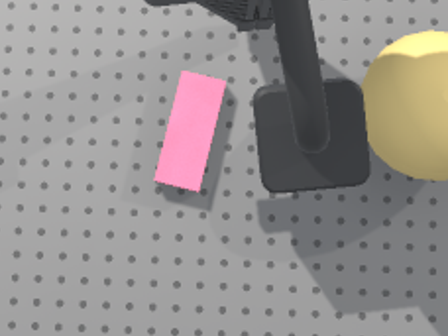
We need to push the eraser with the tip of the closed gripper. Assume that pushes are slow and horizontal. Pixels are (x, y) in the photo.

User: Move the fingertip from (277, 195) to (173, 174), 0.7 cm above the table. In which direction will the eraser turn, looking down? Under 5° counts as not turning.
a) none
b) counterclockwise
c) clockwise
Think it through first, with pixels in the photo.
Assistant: In the photo, it goes mostly left.
The center of mass is at (190, 131).
The push's line passes below the center of mass.
Pushing left, below the center of mass, turns it clockwise.
Answer: c
